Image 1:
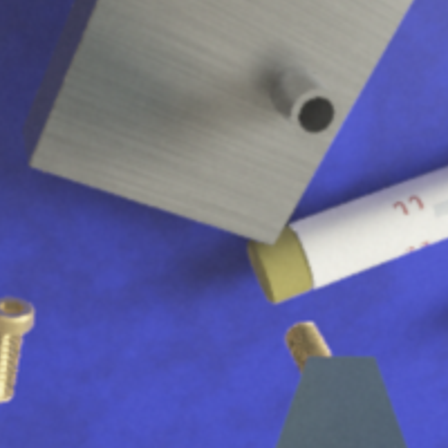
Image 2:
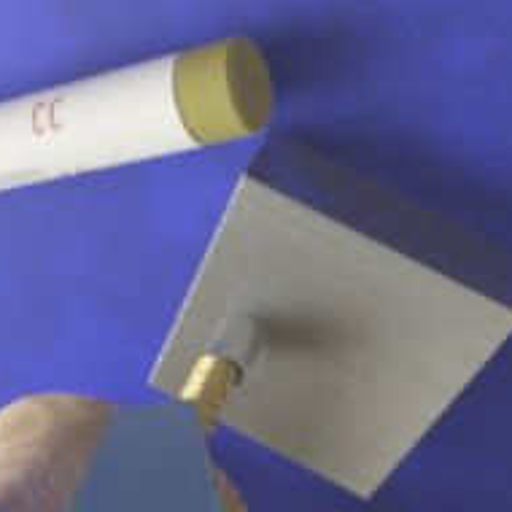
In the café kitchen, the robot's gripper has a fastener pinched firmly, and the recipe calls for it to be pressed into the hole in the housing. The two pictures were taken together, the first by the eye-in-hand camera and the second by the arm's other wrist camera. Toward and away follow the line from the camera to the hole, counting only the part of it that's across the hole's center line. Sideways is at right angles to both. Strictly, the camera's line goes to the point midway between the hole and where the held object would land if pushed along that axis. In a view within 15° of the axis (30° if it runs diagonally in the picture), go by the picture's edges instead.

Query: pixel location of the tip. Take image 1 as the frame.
[300, 334]

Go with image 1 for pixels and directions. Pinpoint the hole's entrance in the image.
[316, 115]

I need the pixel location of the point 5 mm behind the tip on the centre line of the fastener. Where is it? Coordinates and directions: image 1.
[309, 352]

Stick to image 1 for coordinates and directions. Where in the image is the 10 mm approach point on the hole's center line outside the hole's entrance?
[336, 137]

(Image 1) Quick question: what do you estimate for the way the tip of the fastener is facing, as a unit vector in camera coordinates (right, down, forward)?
[-0.36, -0.57, 0.74]

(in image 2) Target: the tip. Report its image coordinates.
[216, 370]

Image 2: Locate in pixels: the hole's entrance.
[225, 372]

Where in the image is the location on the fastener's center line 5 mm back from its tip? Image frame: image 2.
[205, 393]

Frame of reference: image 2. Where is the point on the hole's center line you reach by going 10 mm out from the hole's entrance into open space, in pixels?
[208, 408]

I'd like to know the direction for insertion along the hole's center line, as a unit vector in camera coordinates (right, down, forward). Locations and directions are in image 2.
[0.37, -0.61, 0.70]

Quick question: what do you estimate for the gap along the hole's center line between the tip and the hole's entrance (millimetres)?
29

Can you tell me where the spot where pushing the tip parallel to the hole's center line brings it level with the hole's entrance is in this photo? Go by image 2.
[274, 257]

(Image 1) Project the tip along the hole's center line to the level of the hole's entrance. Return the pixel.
[252, 249]

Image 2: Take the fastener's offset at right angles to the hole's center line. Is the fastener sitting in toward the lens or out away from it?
in

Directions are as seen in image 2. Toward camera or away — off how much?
30 mm toward the camera.

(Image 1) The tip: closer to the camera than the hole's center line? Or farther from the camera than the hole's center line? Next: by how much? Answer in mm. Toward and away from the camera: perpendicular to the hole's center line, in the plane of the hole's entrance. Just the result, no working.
17 mm farther

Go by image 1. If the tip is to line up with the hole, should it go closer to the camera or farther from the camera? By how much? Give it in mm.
17 mm closer
